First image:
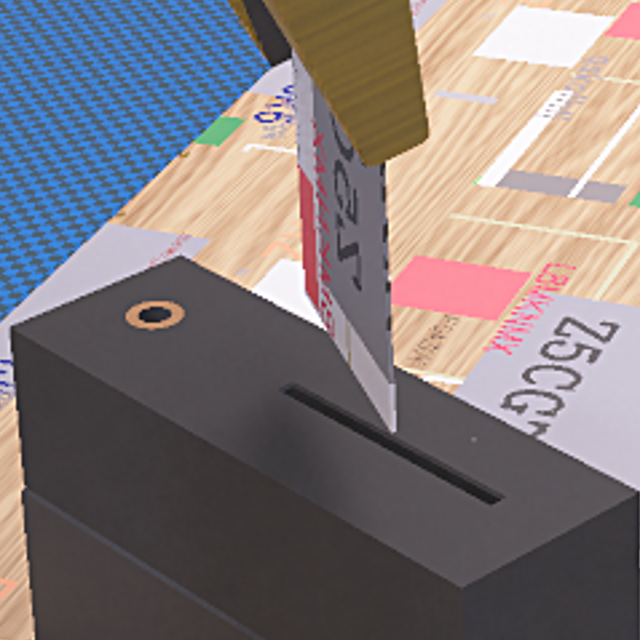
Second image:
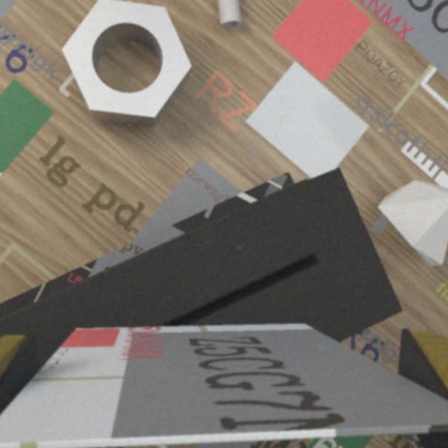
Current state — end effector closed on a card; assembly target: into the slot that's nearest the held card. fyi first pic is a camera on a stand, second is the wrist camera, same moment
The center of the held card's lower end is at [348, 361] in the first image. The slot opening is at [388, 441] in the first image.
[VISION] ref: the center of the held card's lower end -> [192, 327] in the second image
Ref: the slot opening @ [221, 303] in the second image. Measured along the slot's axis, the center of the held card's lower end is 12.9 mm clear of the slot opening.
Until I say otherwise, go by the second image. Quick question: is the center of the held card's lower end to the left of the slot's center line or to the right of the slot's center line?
Left
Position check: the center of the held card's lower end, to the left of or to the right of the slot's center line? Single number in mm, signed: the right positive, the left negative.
-8.2
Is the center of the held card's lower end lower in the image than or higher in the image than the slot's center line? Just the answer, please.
Lower
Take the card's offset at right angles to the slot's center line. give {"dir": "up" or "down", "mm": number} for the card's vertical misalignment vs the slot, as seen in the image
{"dir": "down", "mm": 4.4}
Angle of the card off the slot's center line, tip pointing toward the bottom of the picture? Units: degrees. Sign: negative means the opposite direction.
0
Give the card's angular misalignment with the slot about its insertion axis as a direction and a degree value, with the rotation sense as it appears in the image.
clockwise 24 deg
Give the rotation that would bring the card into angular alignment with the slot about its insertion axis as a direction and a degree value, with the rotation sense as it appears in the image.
anticlockwise 24 deg
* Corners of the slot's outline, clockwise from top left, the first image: [281, 389], [292, 384], [502, 497], [490, 503]
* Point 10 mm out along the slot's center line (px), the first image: [386, 392]
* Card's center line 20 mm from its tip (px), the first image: [343, 261]
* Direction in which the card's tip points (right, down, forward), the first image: [0.04, 0.92, 0.38]
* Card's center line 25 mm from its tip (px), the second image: [200, 344]
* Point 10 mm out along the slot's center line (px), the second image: [225, 307]
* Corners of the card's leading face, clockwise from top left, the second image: [82, 328], [298, 323], [298, 327], [82, 332]
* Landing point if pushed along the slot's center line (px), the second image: [189, 321]
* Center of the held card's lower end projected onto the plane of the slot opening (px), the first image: [351, 423]
